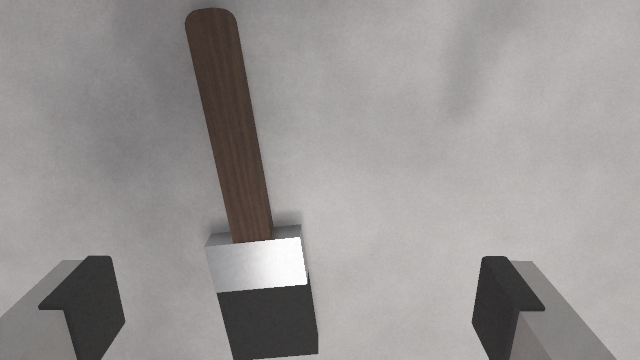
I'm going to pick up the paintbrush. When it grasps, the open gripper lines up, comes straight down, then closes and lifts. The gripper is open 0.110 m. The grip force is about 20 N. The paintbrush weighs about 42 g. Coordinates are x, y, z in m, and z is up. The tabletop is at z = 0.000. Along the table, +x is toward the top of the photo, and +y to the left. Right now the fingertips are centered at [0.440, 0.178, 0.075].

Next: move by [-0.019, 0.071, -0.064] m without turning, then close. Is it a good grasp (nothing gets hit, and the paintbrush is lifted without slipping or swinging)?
No.
